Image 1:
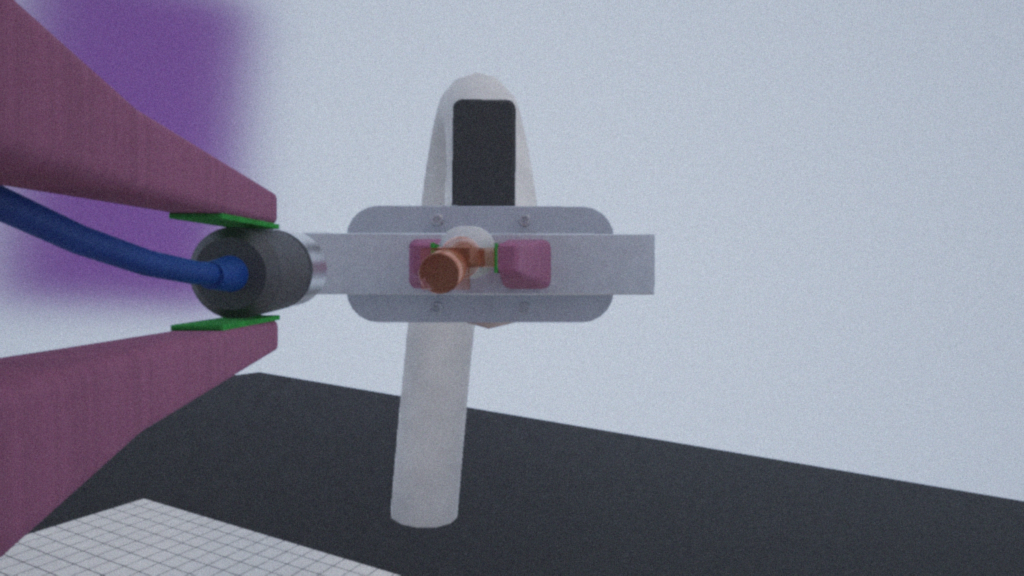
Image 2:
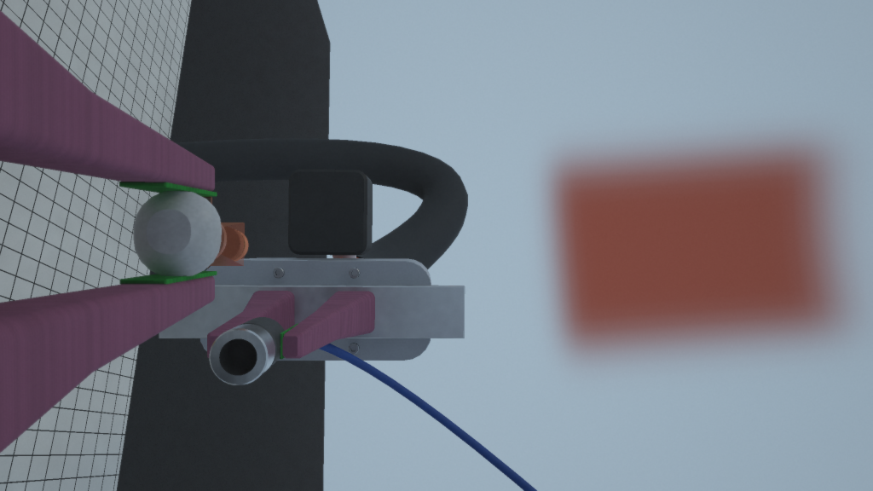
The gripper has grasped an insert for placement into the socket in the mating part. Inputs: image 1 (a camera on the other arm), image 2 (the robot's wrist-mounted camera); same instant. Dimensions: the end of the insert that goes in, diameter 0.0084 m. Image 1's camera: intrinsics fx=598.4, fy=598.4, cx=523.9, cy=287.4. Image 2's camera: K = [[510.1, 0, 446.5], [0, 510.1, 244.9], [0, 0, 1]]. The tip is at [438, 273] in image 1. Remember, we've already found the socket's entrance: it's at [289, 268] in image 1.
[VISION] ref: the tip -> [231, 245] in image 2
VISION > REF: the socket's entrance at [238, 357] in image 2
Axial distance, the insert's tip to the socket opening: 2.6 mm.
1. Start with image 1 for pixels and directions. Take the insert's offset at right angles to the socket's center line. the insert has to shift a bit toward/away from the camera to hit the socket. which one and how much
away, 28.5 mm
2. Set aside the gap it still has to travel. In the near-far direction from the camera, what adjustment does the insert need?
Move it farther from the camera.
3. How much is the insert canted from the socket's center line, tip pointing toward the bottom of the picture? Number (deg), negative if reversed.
5.1
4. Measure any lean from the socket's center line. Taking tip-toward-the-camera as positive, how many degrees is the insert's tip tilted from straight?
-3.6 degrees
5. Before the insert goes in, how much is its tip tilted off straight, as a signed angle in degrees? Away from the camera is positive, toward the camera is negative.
+3.6°
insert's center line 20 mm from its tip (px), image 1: [454, 261]
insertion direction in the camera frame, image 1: [0.00, 0.07, -1.00]
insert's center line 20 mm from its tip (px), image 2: [209, 240]
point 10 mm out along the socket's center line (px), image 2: [224, 366]
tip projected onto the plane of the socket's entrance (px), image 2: [234, 245]
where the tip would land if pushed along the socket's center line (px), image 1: [436, 274]
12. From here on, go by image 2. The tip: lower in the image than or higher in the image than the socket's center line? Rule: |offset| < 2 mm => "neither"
higher
